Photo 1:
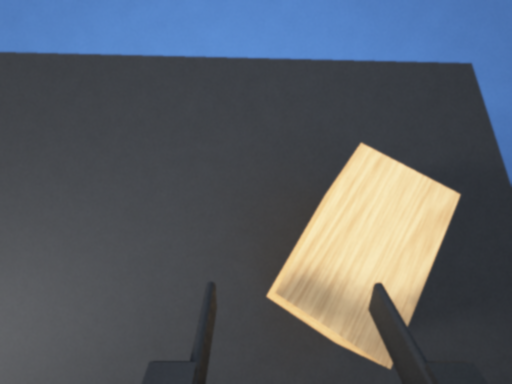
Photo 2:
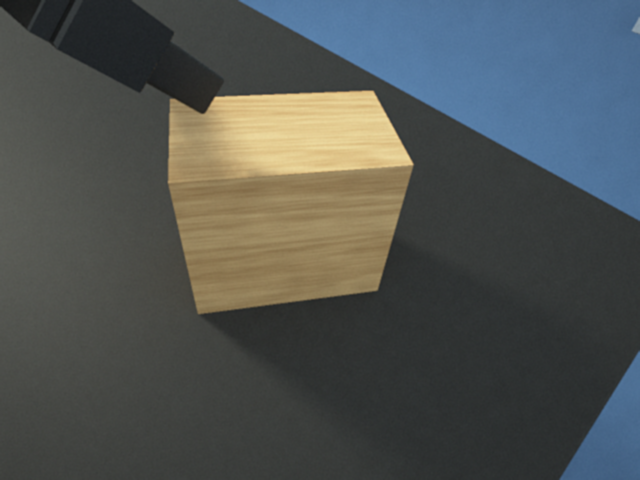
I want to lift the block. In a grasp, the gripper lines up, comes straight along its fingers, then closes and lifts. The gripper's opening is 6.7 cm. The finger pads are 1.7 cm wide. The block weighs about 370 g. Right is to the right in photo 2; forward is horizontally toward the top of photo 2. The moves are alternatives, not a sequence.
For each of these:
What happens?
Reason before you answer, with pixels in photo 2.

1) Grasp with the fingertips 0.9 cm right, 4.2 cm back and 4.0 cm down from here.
Open fingertips: [142, 158] and [226, 237]
Their height above the table: 7.5 cm
Way in: clear.
The fingers overlap it by 1.9 cm from their tips.
They meet a corner or a slope.
That's too steep for friction to hold.
Answer: It slips out as the fingers close.

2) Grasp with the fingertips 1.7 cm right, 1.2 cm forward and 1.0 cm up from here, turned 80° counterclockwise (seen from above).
Open fingertips: [132, 45] and [273, 19]
Their height above the table: 12.5 cm
Way in: clear.
Between the pads: nothing. They close 3.6 cm to the side of it.
Answer: The fingers miss it, and close on air.
